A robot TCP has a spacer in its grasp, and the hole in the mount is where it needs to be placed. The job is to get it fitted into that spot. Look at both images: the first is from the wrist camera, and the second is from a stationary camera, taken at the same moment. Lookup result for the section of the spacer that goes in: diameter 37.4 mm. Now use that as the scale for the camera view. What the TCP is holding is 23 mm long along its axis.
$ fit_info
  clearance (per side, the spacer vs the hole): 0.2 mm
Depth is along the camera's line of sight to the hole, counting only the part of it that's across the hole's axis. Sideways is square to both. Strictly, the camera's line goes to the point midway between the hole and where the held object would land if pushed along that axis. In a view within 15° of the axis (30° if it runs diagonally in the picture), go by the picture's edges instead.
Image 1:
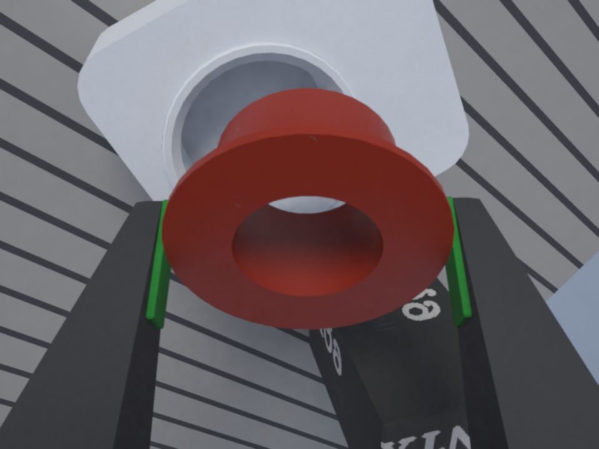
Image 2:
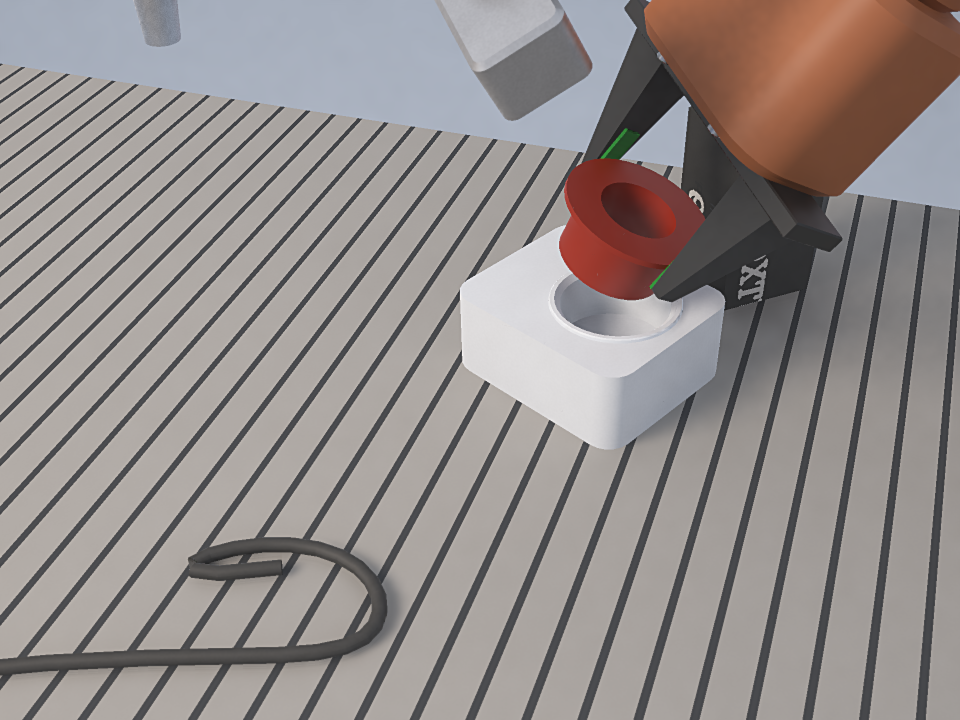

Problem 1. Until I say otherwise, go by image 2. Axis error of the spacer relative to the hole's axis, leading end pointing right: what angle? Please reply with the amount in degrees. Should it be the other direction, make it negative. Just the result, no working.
-21

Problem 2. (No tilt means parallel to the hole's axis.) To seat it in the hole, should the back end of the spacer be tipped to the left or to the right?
left

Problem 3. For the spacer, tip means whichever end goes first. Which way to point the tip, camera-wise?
Toward the camera.

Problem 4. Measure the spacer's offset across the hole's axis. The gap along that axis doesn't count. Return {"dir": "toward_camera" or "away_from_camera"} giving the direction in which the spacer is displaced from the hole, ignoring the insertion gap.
{"dir": "away_from_camera"}

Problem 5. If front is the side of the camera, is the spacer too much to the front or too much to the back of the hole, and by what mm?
Too much to the back, 5 mm.
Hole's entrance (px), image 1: [267, 149]
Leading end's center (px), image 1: [306, 168]
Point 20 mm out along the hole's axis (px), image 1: [287, 186]
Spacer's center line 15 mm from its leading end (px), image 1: [307, 219]
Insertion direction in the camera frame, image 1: [-0.24, -0.48, 0.84]
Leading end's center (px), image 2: [610, 260]
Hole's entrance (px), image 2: [615, 299]
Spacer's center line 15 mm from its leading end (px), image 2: [628, 227]
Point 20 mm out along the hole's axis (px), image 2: [618, 249]
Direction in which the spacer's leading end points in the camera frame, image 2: [-0.33, 0.65, 0.68]
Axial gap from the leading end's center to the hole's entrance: 12 mm
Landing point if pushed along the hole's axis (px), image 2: [608, 289]
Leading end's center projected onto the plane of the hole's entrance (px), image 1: [293, 147]

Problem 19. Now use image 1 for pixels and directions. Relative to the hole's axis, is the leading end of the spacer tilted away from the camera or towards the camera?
Towards

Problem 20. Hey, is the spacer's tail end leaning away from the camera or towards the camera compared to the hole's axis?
Away
